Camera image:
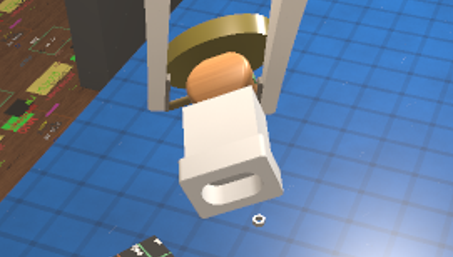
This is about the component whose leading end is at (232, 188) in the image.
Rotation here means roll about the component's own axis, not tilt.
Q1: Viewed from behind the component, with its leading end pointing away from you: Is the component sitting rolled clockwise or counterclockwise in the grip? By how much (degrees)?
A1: Clockwise, 25.8 degrees
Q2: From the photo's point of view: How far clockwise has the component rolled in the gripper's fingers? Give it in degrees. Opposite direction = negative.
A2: -25.8
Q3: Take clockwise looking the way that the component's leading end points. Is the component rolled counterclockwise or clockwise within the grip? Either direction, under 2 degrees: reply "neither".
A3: Clockwise
